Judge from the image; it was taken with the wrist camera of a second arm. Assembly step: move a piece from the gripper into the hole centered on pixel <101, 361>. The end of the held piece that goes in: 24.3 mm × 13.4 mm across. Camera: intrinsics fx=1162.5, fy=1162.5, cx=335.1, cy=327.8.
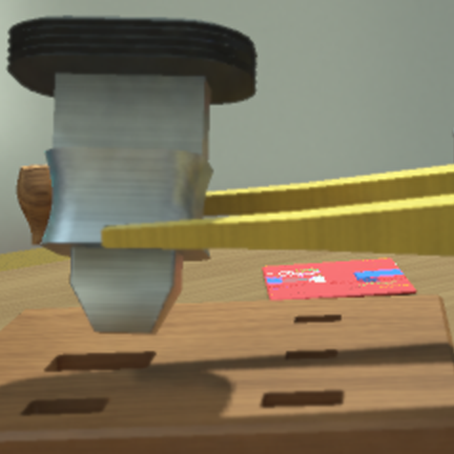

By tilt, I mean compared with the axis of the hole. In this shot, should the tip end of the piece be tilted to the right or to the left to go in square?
It should be tilted to the right.
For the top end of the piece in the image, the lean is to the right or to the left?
right
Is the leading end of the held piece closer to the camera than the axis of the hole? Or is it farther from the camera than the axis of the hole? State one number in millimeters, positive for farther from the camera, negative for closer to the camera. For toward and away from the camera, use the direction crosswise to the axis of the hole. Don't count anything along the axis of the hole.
-18.8
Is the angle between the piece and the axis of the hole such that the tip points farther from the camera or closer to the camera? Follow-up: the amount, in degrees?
closer, 18°
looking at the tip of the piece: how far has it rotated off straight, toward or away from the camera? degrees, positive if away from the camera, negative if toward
-18°
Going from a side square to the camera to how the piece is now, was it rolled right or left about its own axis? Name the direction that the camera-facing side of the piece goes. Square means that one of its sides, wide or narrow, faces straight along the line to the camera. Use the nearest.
left
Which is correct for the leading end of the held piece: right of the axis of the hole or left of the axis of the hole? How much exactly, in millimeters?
right, 6.3 mm
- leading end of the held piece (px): [125, 333]
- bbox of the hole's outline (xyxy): [41, 350, 158, 372]
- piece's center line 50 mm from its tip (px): [133, 123]
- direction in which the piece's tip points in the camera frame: [-0.03, 1.00, -0.07]
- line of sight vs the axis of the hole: 74°
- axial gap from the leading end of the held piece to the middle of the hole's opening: 11.6 mm
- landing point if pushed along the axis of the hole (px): [129, 380]
